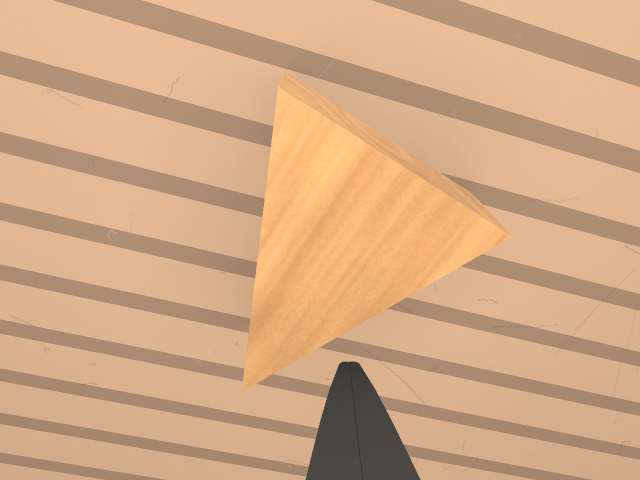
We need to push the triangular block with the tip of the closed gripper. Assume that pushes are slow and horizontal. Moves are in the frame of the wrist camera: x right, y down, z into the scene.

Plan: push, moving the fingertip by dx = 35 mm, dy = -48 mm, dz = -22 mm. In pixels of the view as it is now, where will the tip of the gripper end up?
[498, 192]

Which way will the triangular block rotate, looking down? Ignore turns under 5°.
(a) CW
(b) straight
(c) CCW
c
